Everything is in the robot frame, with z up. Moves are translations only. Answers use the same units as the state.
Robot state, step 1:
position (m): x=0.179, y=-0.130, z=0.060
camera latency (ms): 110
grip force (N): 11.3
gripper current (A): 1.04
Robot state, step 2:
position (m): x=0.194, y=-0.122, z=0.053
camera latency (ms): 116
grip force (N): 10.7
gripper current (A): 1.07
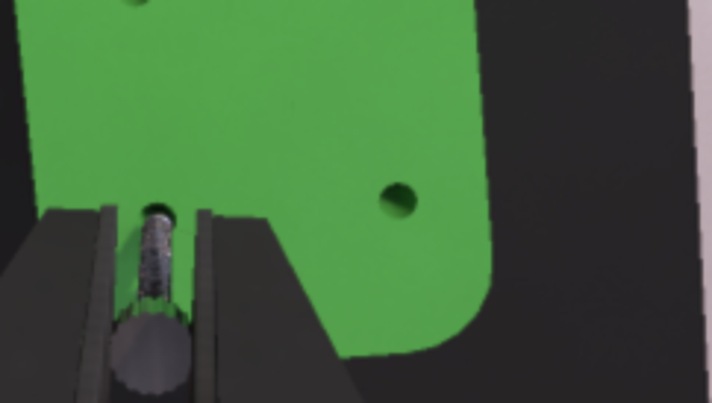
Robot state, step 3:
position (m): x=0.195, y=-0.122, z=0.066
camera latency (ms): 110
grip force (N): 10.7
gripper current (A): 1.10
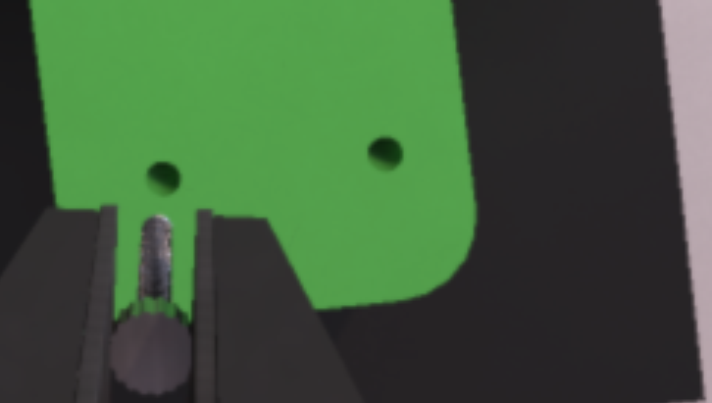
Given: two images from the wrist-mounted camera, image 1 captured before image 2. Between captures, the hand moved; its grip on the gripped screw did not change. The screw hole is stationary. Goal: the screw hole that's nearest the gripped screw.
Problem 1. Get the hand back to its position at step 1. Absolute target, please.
x=0.179, y=-0.130, z=0.060

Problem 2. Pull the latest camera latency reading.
110 ms
